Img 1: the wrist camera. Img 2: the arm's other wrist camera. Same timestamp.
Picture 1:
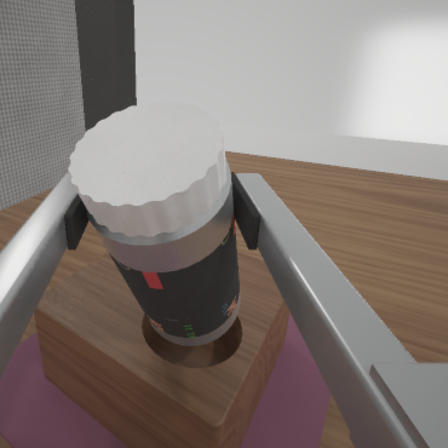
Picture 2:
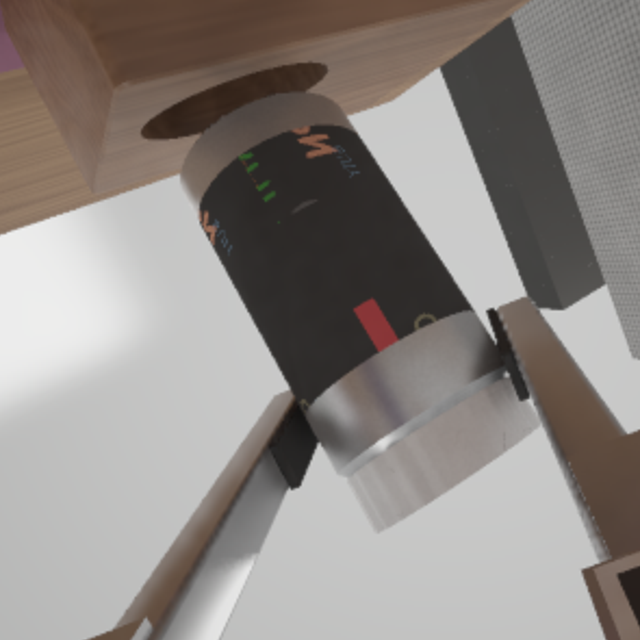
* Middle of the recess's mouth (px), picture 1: [191, 323]
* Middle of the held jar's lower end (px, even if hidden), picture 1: [191, 296]
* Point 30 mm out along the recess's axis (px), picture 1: [193, 269]
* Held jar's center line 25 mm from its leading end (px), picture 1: [183, 269]
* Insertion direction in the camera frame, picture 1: [0.00, 0.94, 0.35]
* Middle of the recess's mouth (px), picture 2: [238, 103]
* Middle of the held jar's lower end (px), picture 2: [265, 152]
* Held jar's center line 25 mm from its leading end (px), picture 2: [313, 231]
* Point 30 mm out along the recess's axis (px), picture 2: [292, 220]
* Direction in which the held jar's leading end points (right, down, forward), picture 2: [-0.53, -0.81, 0.23]
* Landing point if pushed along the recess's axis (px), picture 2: [244, 104]
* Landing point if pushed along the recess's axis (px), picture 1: [190, 317]

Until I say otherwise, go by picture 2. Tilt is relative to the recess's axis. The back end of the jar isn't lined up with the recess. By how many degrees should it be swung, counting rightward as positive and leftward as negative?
-5°

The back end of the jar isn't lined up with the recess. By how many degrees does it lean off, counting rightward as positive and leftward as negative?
+5°

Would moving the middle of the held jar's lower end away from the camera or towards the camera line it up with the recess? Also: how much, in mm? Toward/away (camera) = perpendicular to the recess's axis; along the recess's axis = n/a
3.8 mm towards

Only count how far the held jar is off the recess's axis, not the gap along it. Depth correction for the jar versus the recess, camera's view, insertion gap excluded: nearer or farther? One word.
nearer

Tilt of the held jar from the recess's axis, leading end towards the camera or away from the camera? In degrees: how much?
27 degrees away

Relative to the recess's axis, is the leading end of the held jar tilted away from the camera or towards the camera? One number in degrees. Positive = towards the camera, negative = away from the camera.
-27

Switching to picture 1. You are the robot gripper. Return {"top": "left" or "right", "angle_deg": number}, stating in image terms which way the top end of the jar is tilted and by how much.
{"top": "left", "angle_deg": 9}

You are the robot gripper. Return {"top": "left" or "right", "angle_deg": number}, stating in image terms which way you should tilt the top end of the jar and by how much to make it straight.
{"top": "right", "angle_deg": 9}
